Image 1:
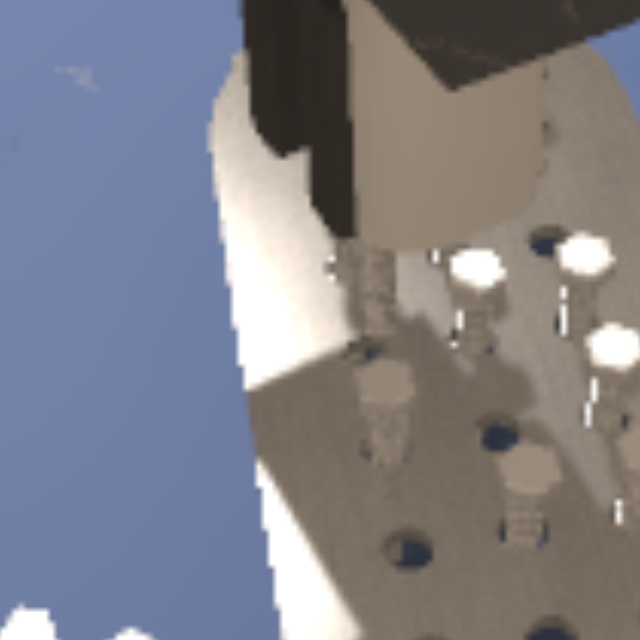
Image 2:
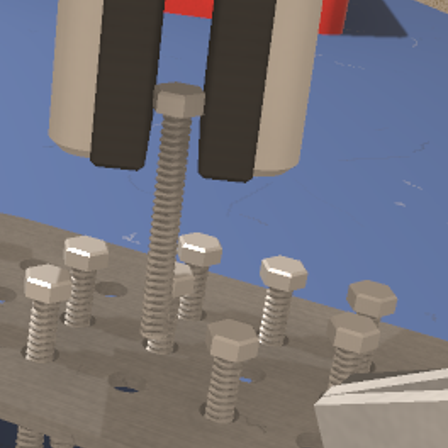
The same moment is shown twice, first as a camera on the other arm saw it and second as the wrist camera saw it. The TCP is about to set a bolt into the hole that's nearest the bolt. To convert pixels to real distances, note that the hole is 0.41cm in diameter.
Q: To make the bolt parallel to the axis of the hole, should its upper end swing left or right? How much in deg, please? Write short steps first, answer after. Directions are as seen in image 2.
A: Leading end at [153, 333]
20 mm back along its center line: [174, 147]
If it were straight, that would be at [181, 149]
The difference has a component of 7.4 px left
At about 10.43 px/mm, that's 7.4 / 10.43 = 0.7 mm
Its upper end leans asin(0.7 / 20) = 2° that way, so its leading end points right
Answer: 2 deg right
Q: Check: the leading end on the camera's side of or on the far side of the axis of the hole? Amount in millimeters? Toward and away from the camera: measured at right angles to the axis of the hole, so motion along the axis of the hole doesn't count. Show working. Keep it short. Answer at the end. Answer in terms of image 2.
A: Image 2: leading end at [153, 333], hole at [127, 381]
Image 1: leading end at [378, 325], hole at [366, 354]
Let g be the gap along the axis, d the offset away from image 2's camera, and s the offset to the right in image 2
s ≈ 1.9 mm
In image 2 it looks 5.1 mm out along the axis: 0.87 g + 0.5 d = 5.1
In image 1 it looks 1.1 mm across the axis (right is positive): 0.89 d + 0.45 s = 1.1
Solving: g = 5.7 mm, d = 0.3 mm
Answer: 0.3 mm to the far side
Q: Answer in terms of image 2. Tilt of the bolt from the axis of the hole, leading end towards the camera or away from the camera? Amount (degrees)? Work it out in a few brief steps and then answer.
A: If it were straight, the bolt would be seen about 62° from end-on
It's seen about 63° from end-on
Its upper end leans 63 - 62 = 1° away from the camera, so its leading end points towards the camera
Answer: 1 deg towards
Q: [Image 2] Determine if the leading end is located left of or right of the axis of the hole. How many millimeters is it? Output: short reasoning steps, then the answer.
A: Leading end at [153, 333], hole at [127, 381]
Gap along the axis ≈ 5.8 mm
Pushed straight in, it lands at [145, 383]
Its miss has a component of 18.6 px right
Scale that way ≈ 9.71 px/mm
Offset = 18.6 / 9.71 = 1.9 mm
Answer: 1.9 mm right
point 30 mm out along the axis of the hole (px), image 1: [361, 100]
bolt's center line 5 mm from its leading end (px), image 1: [377, 285]
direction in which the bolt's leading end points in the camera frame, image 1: [0.01, 0.75, 0.66]
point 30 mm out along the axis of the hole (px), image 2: [167, 105]
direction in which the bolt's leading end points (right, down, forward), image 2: [-0.09, 0.94, 0.32]
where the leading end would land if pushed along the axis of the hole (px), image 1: [379, 368]
